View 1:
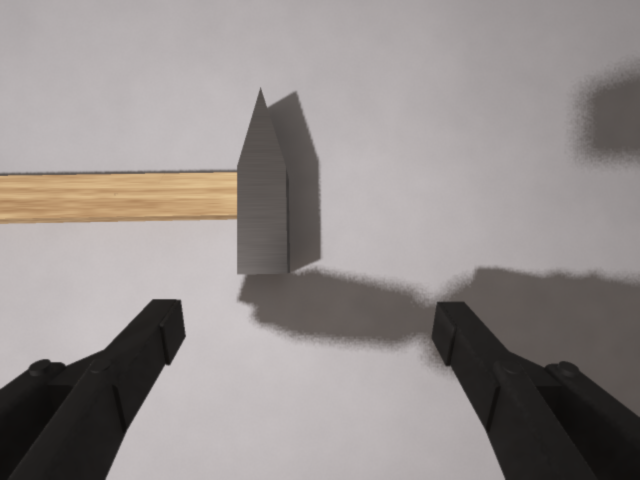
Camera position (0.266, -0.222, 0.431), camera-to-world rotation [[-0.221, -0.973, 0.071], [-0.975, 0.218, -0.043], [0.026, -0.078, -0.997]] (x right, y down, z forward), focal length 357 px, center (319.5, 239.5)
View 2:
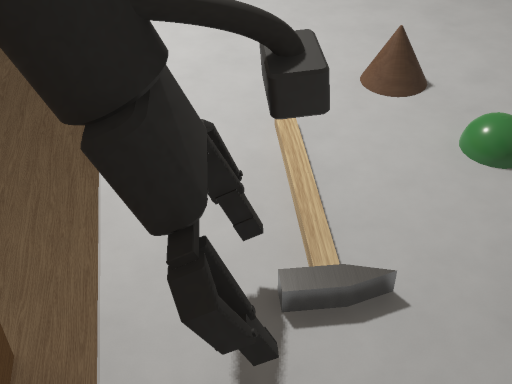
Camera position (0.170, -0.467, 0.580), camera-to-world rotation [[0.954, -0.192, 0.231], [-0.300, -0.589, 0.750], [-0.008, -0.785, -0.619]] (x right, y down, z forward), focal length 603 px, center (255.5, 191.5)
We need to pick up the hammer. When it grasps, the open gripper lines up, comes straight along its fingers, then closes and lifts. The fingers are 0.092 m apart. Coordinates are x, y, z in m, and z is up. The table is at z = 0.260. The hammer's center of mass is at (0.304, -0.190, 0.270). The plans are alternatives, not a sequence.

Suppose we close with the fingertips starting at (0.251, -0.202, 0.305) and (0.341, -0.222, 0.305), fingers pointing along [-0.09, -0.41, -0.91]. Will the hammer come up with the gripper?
No.

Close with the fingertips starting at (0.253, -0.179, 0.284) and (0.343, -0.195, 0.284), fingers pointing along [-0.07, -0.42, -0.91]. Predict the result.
The fingers miss it, and close on air.

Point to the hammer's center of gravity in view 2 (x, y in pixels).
(322, 267)

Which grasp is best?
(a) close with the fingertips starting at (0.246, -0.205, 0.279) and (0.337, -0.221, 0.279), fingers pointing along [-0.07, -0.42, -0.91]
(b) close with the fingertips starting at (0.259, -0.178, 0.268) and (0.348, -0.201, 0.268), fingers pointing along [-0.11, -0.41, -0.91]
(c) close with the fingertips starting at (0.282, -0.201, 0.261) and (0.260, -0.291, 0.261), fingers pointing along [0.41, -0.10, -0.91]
(b)

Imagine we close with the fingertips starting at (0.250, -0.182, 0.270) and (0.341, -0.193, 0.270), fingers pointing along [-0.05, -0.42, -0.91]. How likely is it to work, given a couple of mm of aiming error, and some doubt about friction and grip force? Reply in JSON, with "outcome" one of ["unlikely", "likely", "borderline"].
{"outcome": "borderline"}
